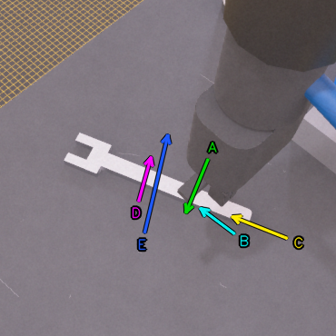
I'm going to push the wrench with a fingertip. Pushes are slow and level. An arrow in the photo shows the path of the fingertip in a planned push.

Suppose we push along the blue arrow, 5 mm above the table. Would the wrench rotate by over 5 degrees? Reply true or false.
true
